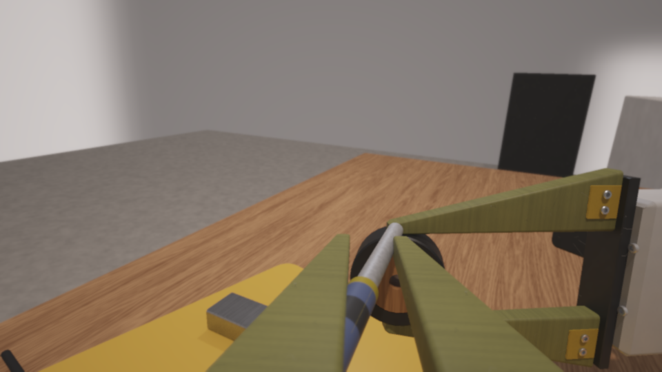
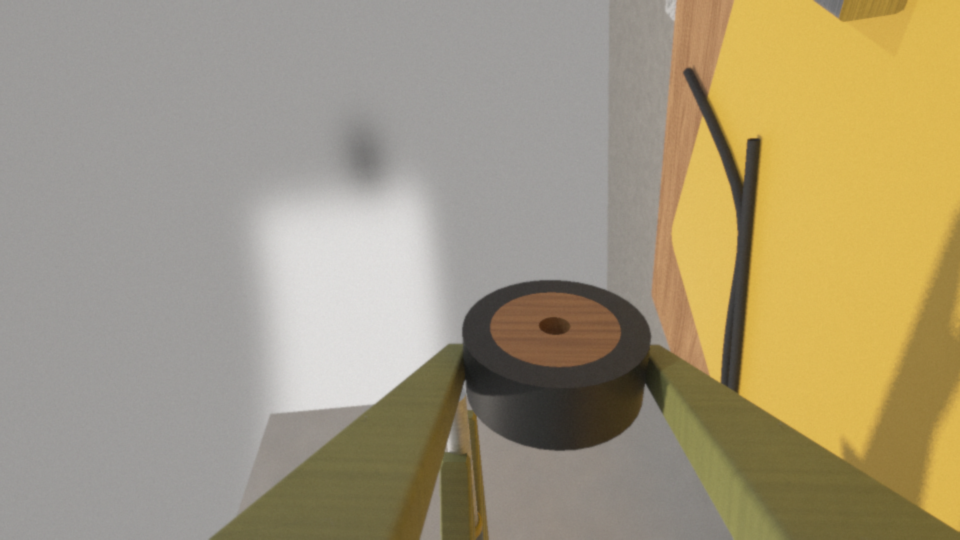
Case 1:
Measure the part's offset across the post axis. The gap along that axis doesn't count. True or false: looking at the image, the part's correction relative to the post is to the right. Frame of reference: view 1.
False
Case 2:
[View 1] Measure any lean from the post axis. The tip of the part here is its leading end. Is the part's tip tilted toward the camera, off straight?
Yes.
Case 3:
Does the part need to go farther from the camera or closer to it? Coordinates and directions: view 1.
Closer to the camera, by 26 mm.
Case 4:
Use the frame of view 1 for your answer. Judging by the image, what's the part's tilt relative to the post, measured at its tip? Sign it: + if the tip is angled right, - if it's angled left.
6°
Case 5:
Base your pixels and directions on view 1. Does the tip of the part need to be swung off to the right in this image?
No.
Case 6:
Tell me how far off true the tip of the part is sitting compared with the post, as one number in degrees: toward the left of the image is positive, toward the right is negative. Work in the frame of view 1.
-6°
